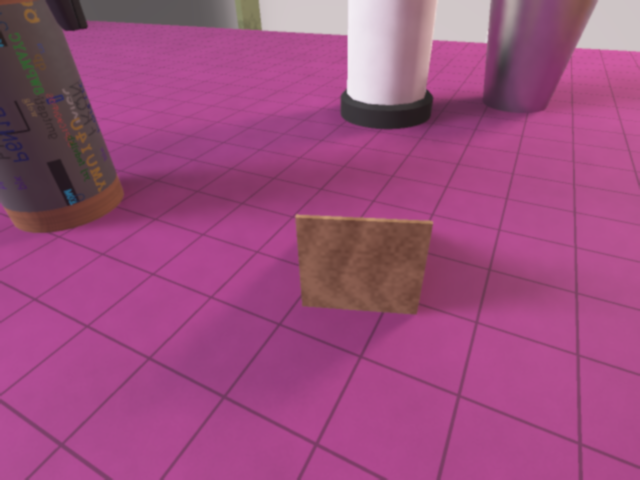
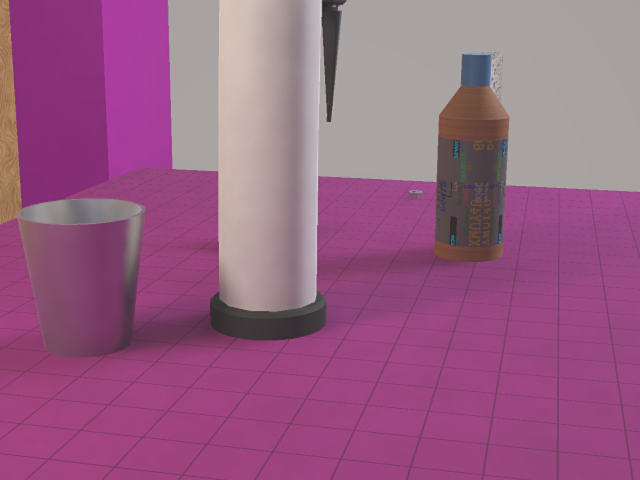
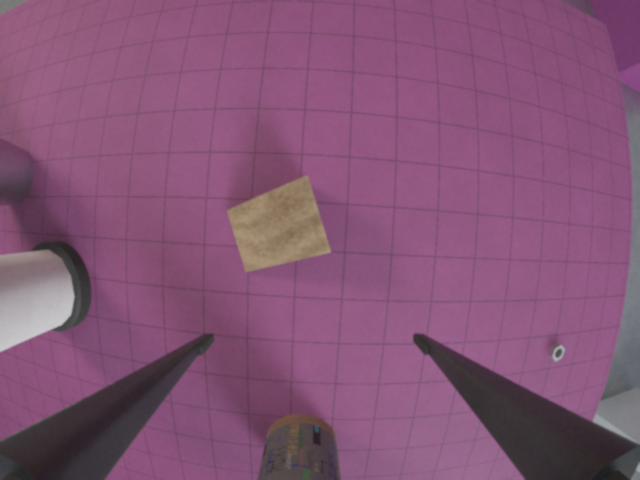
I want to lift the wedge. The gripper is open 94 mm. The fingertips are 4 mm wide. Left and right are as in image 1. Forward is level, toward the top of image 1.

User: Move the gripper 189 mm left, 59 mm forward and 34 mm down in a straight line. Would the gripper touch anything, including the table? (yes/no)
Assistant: yes
